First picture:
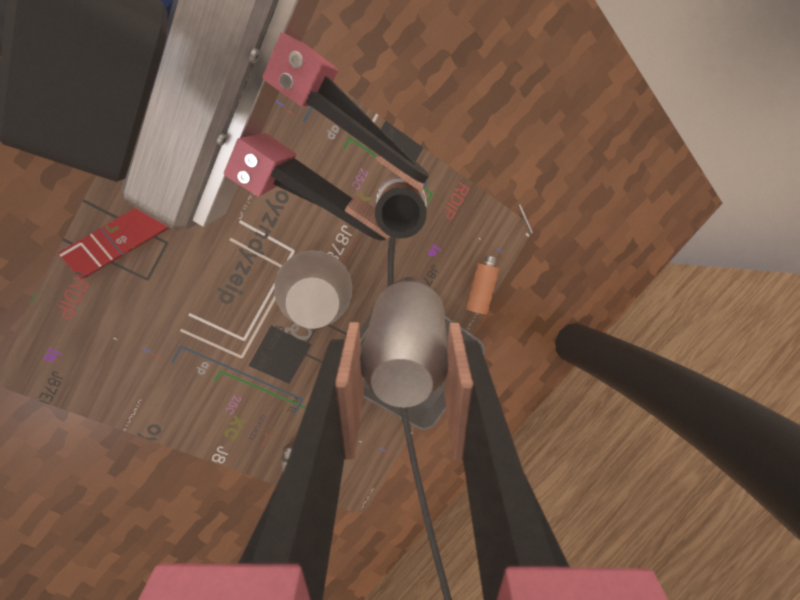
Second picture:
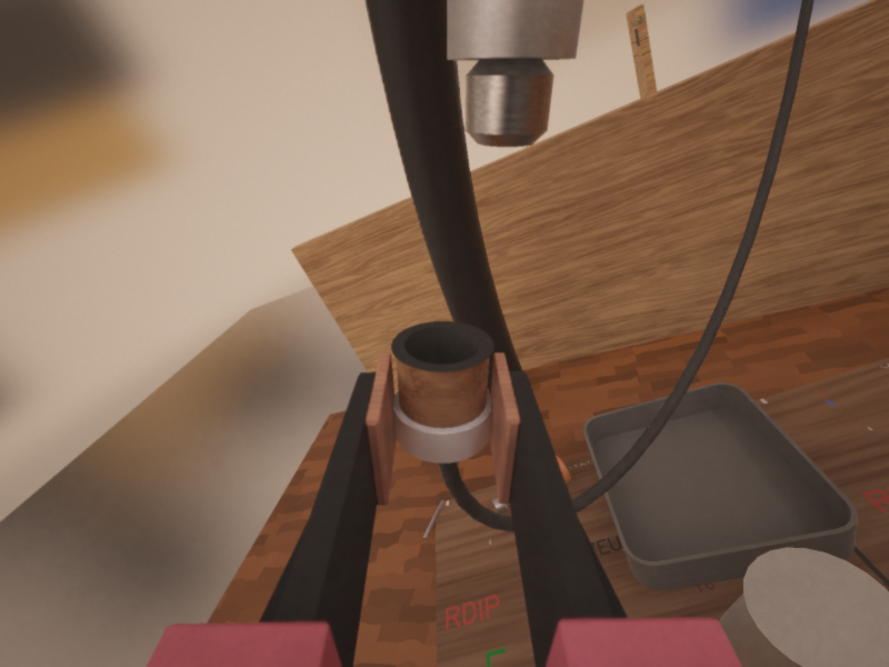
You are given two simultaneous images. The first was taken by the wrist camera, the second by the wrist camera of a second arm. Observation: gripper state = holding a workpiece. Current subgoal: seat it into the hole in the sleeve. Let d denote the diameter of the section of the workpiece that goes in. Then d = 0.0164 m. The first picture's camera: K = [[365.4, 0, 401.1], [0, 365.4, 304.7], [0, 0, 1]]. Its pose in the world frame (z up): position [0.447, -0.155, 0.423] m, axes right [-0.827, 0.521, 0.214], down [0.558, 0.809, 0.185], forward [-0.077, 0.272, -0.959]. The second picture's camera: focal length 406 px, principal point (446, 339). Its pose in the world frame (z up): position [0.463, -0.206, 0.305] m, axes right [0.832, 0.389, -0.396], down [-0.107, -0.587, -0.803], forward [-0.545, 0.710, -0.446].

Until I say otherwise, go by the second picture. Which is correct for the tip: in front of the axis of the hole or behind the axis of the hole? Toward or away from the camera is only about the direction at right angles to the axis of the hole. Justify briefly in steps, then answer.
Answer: The second picture: tip at (504, 142), hole at (442, 344)
The first picture: tip at (411, 294), hole at (400, 213)
Let g be the gap along the axis, d the offset away from the second picture's camera, and s the offset to the right in the second picture
s ≈ 11.8 mm
In the second picture it looks 40.7 mm out along the axis: 0.87 g + 0.49 d - 0.04 s = 40.7
In the first picture it looks 4.8 mm across the axis (right is positive): 0.81 d - 0.59 s = 4.8
Solving: g = 39.1 mm, d = 14.5 mm
=> behind
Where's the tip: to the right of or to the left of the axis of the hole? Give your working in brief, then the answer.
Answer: Tip at (504, 142), hole at (442, 344)
Gap along the axis ≈ 39.0 mm
Pushed straight in, it lands at (494, 316)
Its miss has a component of 50.4 px to the right
Scale that way ≈ 4.27 px/mm
Offset = 50.4 / 4.27 = 11.8 mm
=> right
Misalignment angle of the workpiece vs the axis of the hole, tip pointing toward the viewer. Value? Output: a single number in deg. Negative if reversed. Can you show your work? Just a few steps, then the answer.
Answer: Tip at (504, 142)
20 mm back along its center line: (513, 17)
If it were straight, that would be at (512, 19)
The difference has a component of 1.9 px toward the viewer
At about 1.25 px/mm, that's 1.9 / 1.25 = 1.5 mm
Its tail end leans asin(1.5 / 20) = 4° that way, so its tip points away from the viewer
=> -4
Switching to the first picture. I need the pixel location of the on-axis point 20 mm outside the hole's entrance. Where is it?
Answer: (400, 229)
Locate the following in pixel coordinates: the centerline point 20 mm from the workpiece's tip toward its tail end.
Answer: (408, 322)
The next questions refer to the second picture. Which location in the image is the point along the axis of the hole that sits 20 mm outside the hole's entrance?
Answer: (442, 255)
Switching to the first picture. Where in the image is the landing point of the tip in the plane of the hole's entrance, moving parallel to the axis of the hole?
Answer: (409, 253)
